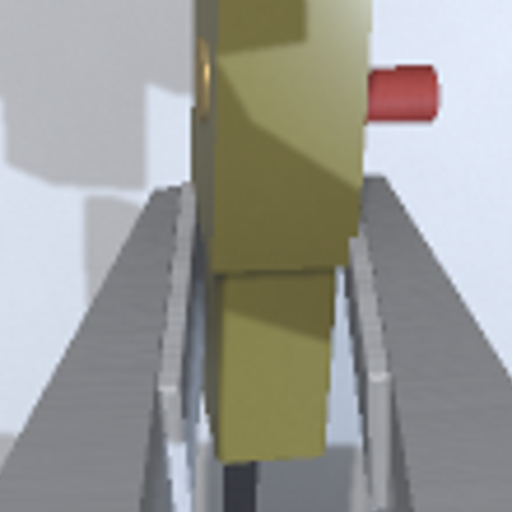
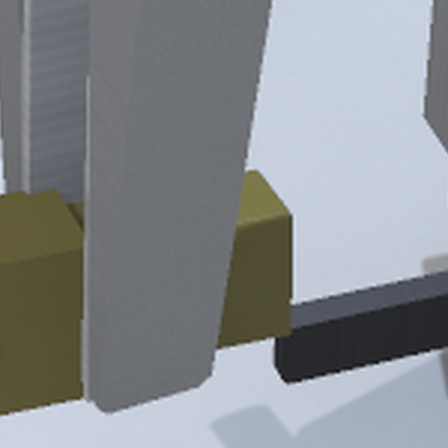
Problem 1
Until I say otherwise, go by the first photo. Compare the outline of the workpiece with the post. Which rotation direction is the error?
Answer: Counterclockwise

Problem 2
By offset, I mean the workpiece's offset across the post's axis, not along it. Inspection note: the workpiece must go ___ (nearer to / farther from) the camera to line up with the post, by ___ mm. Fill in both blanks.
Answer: Farther from, 10.6 mm

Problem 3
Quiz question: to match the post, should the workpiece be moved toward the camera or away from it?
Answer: Away from it

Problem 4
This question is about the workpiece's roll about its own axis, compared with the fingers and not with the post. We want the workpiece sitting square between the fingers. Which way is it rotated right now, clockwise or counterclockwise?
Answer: Right now it's rotated counterclockwise, by 8°.

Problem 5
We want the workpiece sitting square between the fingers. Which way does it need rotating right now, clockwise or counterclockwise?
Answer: It needs rotating clockwise, by 8°.

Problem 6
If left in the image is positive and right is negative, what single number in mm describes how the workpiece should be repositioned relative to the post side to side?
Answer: +1.6 mm

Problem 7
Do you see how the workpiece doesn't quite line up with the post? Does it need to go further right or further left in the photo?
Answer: It needs to go further left.

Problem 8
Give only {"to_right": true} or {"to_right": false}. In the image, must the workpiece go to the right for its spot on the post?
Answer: {"to_right": false}
